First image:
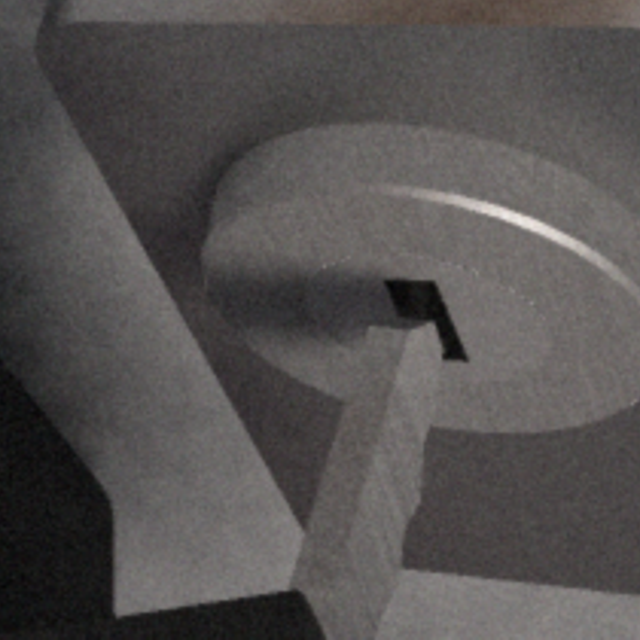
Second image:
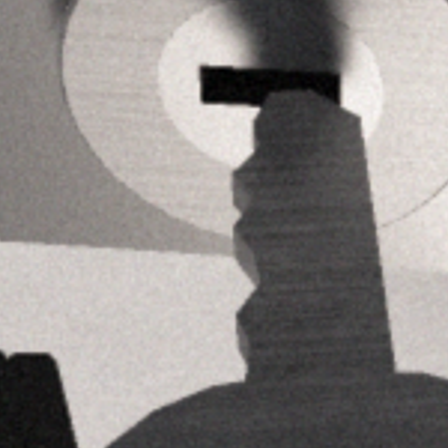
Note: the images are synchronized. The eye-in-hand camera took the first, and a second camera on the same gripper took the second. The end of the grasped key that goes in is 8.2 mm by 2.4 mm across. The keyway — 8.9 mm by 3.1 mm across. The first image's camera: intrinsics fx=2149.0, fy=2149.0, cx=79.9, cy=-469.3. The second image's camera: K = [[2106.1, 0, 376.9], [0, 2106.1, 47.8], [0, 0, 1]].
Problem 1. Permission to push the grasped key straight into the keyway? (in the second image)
Not yet. Tilt the grasped key's tail end 9 degrees left and 5 degrees away from the camera, pivoting on its tip. Shift the grasped key 1 mm left. Then push it straight in.
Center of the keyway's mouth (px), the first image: (426, 320)
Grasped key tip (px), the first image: (418, 333)
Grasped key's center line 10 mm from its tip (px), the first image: (374, 486)
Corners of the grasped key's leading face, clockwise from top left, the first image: (393, 316), (433, 321), (442, 349), (403, 345)
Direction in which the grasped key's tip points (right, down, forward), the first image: [0.36, -0.54, 0.76]
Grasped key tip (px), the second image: (290, 106)
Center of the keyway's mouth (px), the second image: (270, 88)
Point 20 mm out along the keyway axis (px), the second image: (226, 314)
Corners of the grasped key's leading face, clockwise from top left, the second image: (270, 92), (310, 90), (311, 121), (271, 123)
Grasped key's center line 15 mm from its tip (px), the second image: (305, 262)
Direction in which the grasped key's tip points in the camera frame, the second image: [-0.09, -0.56, 0.83]
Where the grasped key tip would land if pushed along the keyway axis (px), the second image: (293, 90)
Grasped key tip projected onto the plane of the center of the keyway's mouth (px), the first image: (422, 307)
